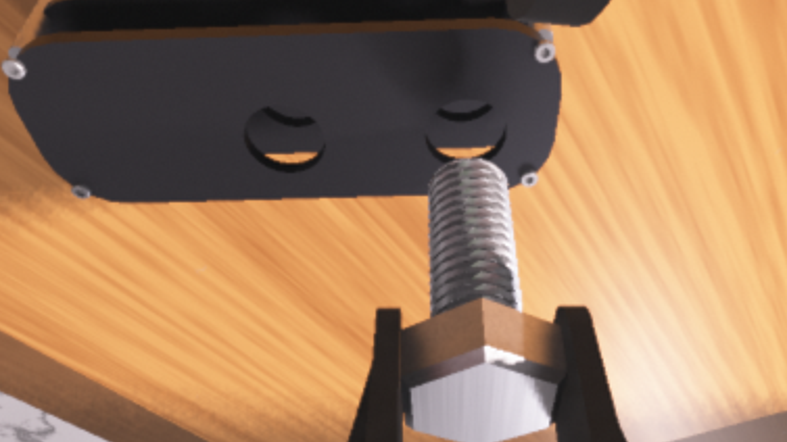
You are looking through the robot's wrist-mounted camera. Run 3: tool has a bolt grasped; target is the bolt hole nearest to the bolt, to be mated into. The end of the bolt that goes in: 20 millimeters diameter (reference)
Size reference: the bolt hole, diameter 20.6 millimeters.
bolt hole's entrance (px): (465, 135)
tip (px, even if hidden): (467, 187)
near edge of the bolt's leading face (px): (465, 158)
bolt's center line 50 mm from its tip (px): (478, 351)
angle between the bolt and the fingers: 0°
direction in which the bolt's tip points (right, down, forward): [-0.01, -0.82, 0.58]
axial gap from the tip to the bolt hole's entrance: 13.7 mm
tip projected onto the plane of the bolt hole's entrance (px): (465, 151)

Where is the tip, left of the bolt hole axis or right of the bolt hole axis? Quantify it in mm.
left, 0.5 mm

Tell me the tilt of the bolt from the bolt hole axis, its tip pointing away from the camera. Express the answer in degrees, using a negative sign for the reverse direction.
0

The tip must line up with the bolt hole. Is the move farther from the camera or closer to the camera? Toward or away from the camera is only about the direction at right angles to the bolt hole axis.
closer
